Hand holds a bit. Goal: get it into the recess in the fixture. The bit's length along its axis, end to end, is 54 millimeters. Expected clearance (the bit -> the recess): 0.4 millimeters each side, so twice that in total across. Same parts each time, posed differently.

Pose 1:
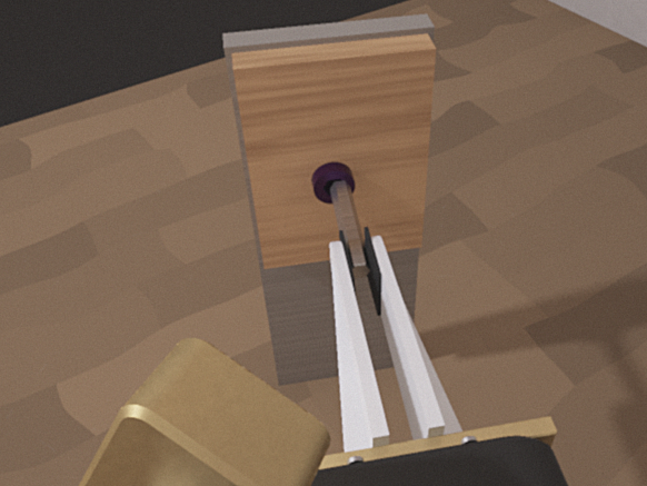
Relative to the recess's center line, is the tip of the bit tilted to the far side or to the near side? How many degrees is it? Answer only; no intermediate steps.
0.7 deg to the far side
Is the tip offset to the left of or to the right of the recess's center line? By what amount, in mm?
2.5 mm right
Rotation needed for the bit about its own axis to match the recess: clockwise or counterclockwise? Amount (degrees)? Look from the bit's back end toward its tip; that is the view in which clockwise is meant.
0.0 deg
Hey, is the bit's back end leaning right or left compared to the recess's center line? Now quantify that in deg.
0.7 deg left
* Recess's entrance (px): (334, 187)
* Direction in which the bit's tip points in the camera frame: [-0.16, -0.65, 0.74]

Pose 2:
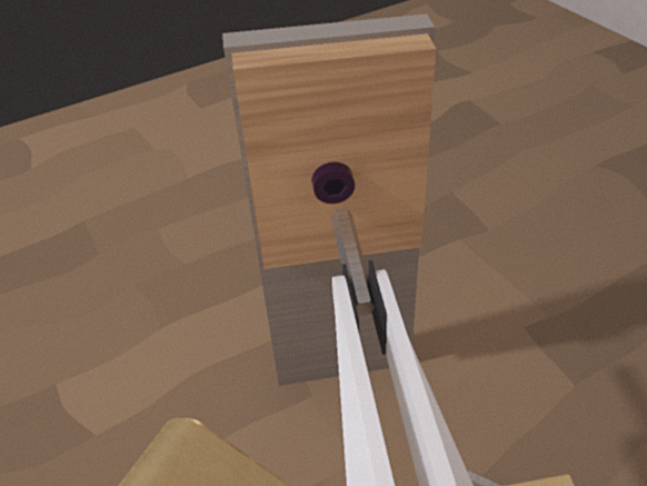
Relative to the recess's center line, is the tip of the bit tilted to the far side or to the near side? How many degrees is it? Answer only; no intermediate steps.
0.0 deg
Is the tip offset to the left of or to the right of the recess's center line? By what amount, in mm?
0.0 mm
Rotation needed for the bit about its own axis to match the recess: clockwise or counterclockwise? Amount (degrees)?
0.0 deg
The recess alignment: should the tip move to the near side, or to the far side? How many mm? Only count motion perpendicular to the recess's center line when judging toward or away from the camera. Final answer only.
0.0 mm
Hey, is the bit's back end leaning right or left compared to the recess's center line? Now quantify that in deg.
0.0 deg
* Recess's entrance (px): (334, 187)
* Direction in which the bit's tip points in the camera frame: [-0.18, -0.66, 0.73]

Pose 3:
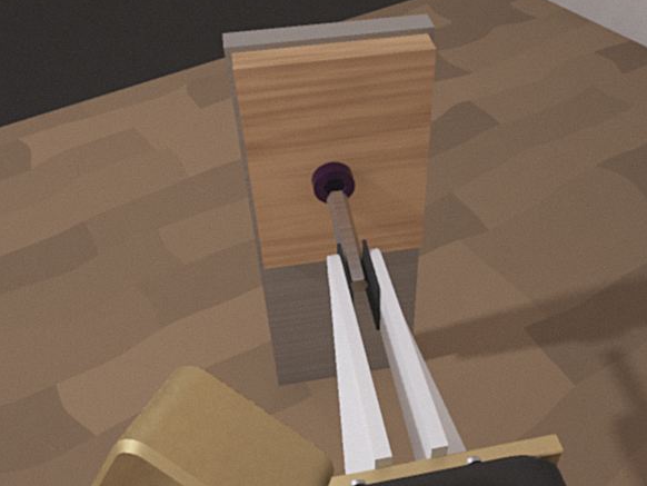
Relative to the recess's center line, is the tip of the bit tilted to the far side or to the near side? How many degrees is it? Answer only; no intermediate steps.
0.2 deg to the near side
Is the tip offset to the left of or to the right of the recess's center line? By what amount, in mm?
0.0 mm
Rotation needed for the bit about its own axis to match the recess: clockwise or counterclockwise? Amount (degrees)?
0.0 deg
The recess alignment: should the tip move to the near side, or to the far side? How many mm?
0.0 mm
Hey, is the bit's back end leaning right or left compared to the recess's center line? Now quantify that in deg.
0.2 deg left
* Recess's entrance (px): (334, 187)
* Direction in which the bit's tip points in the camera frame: [-0.17, -0.66, 0.73]
